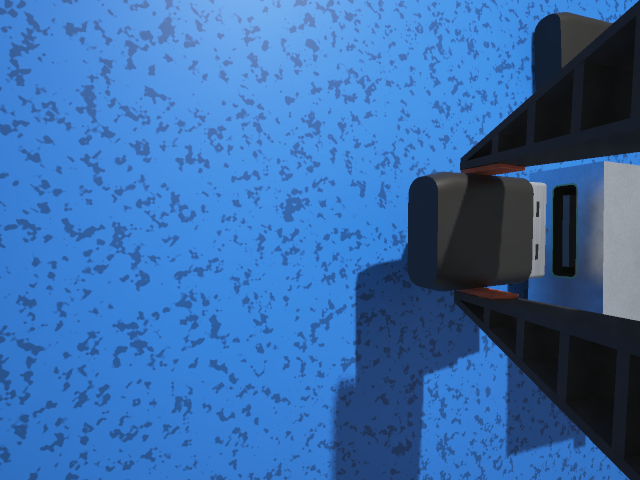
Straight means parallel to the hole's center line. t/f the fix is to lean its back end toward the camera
false

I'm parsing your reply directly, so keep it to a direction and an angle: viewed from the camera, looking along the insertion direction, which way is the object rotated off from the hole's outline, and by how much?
clockwise 2°
